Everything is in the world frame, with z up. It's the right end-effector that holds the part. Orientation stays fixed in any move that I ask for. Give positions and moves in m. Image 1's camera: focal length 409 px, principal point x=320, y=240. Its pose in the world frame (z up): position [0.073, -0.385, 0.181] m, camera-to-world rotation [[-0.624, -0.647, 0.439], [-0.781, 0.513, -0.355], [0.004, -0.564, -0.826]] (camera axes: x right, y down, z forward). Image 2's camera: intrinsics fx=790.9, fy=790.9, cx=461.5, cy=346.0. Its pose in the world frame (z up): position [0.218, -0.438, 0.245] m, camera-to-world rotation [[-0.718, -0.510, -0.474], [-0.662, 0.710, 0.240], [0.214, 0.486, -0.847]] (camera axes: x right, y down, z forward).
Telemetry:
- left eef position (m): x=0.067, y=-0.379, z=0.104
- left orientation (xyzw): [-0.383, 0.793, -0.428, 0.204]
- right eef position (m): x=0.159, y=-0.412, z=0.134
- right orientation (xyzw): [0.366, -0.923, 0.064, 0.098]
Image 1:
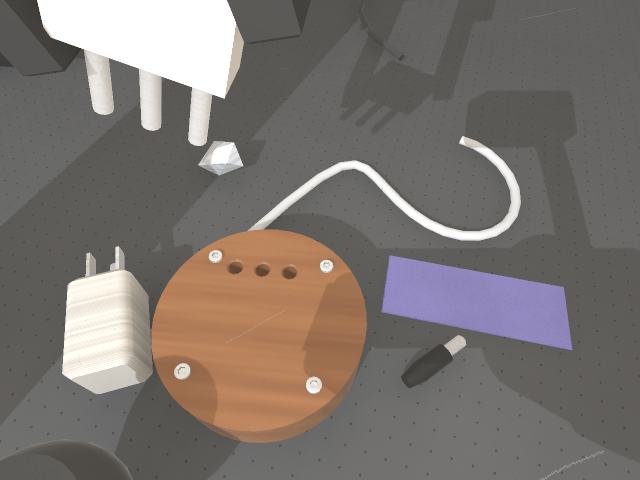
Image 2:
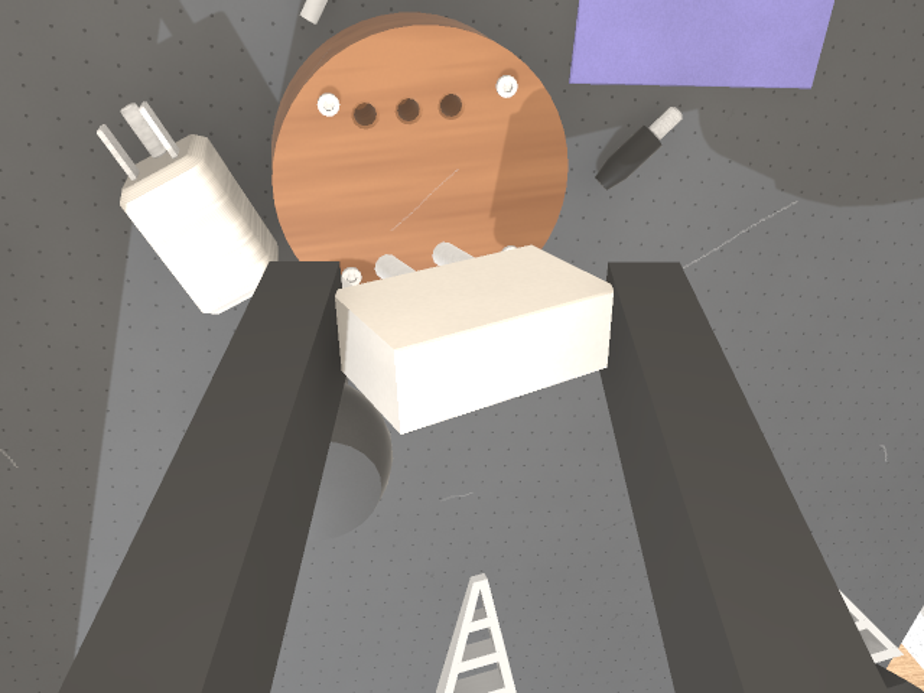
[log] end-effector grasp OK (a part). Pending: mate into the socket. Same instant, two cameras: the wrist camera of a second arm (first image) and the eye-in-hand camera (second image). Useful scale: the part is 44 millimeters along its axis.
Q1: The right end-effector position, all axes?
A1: x=0.159, y=-0.412, z=0.134
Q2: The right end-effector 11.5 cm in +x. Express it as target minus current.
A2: x=0.115, y=0.000, z=0.000
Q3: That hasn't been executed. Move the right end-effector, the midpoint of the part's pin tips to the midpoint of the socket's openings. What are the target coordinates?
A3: x=0.152, y=-0.430, z=0.050
